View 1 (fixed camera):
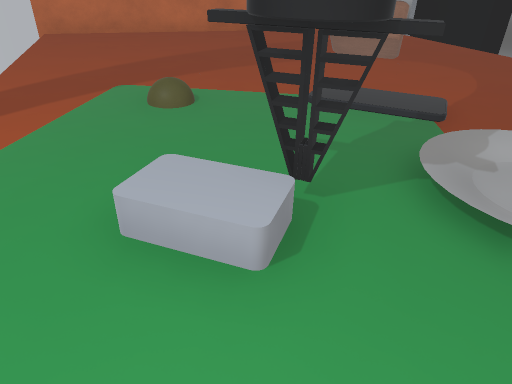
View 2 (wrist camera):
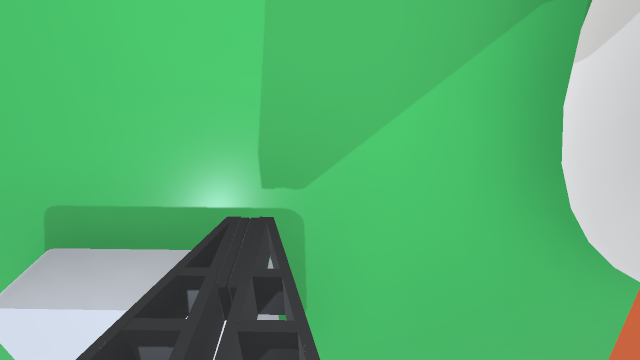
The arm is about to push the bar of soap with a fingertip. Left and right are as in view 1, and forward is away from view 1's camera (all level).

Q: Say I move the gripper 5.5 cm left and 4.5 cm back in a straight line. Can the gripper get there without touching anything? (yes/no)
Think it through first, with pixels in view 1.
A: Path of the gripper's tip: (302, 176) to (207, 213)
Height above the table: 1.5 cm to 1.5 cm
After 1.8 cm, a finger hits the bar of soap at (275, 172).
Answer: no
